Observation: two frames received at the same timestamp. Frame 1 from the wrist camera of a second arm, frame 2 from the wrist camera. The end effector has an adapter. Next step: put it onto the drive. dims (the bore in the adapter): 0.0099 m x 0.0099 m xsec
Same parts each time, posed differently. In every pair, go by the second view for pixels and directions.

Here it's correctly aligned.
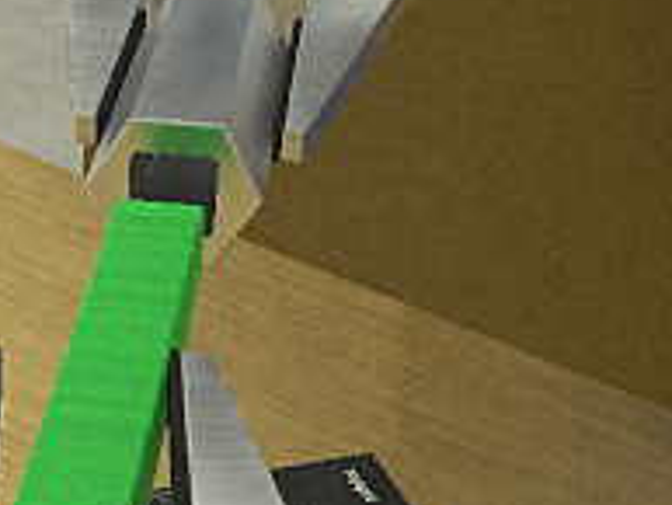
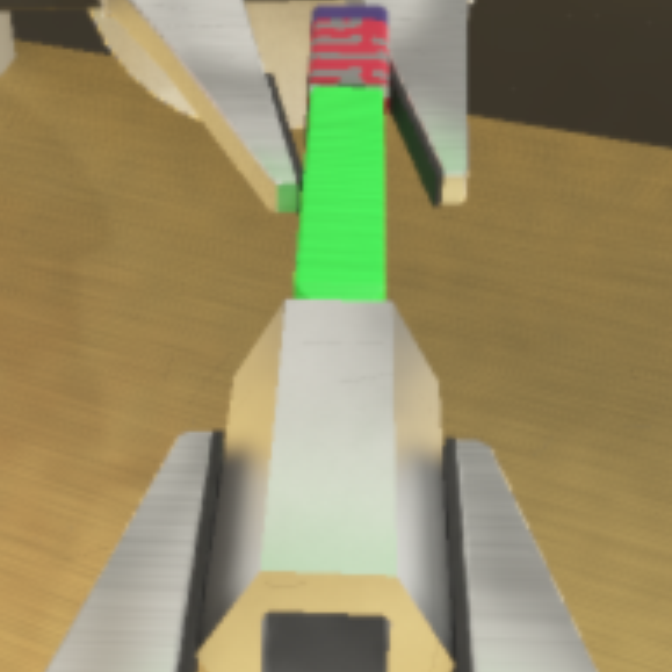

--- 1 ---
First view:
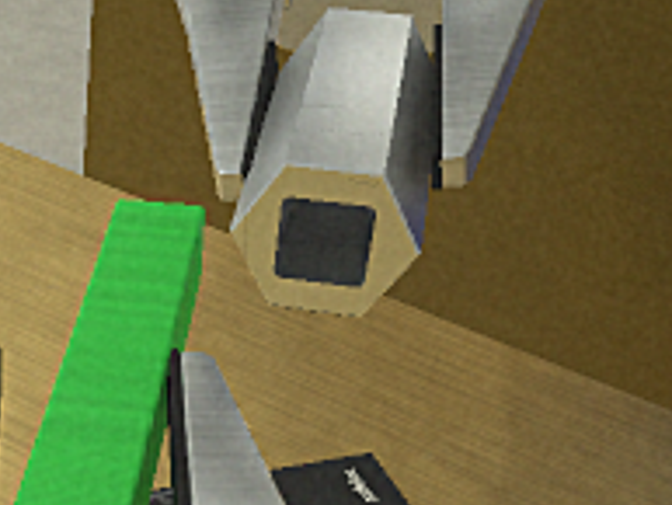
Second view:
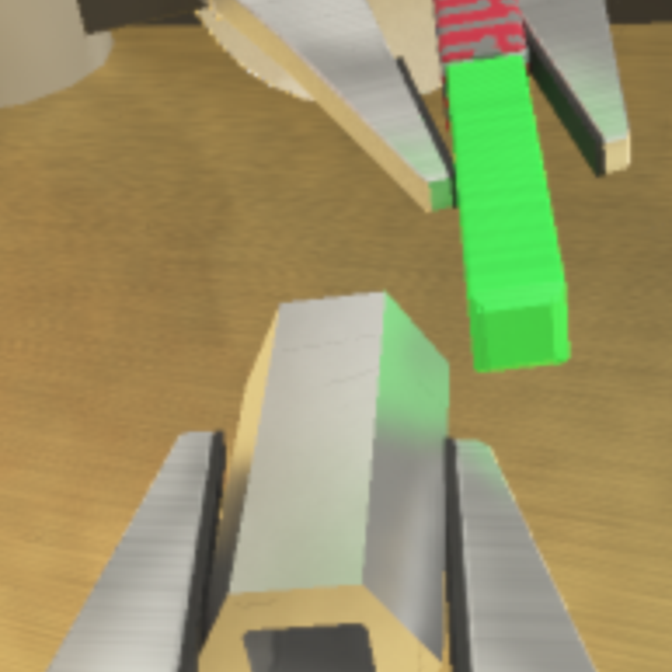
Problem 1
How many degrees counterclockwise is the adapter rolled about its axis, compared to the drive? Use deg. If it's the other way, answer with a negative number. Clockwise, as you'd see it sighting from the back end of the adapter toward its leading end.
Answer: 1

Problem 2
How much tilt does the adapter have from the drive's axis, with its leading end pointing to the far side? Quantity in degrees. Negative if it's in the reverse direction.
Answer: 1

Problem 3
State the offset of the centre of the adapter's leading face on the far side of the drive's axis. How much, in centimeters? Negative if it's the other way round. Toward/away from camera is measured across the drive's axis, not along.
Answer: 0.1

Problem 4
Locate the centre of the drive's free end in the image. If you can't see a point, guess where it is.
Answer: (520, 336)

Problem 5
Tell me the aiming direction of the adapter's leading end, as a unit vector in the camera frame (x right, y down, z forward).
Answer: [0.11, -0.67, 0.73]

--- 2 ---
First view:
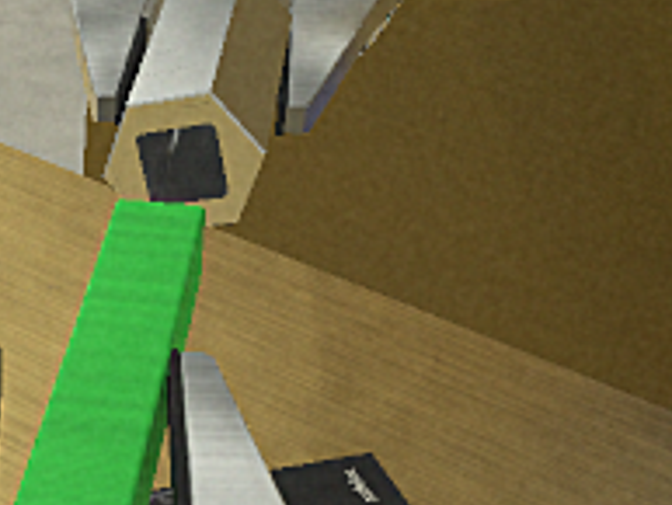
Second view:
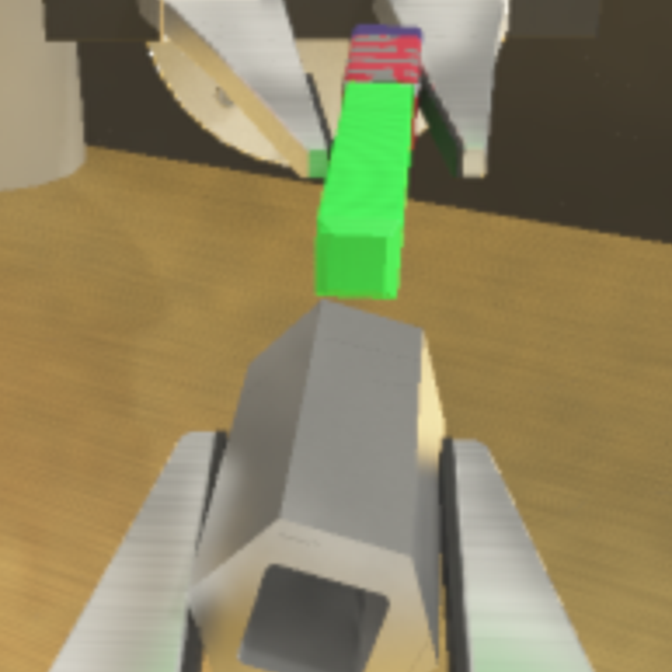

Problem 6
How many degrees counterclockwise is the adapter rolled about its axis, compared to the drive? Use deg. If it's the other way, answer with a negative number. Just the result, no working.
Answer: -14

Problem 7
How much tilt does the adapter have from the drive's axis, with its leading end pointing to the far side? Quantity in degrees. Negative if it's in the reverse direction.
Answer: 1

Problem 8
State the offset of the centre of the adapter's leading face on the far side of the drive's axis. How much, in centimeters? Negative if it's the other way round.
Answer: 0.4

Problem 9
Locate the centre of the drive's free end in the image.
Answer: (356, 263)

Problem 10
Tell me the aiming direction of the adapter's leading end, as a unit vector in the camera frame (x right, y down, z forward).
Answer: [0.12, -0.55, 0.83]
